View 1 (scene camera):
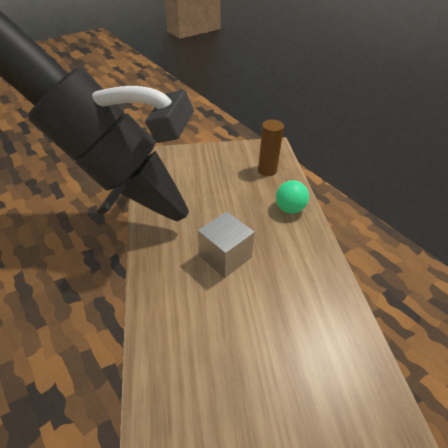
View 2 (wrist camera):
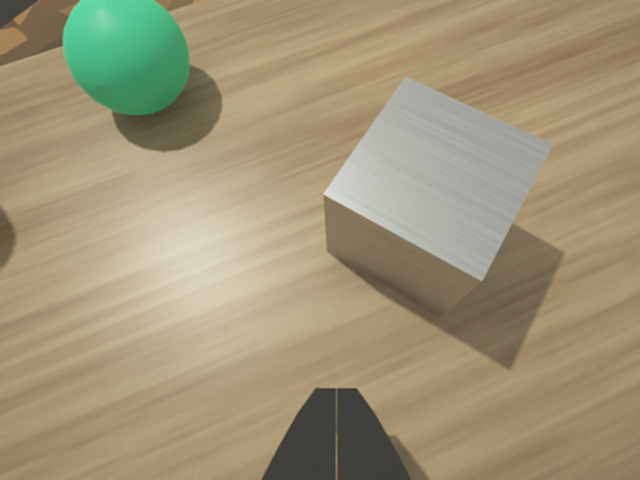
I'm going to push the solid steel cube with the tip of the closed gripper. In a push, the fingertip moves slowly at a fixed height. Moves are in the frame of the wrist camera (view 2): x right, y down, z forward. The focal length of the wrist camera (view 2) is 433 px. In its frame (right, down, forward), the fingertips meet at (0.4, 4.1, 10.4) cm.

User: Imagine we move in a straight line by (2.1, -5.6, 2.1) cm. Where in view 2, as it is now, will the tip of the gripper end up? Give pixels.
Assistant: (407, 188)

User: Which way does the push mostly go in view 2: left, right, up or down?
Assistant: up

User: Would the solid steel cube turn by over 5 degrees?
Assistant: Yes
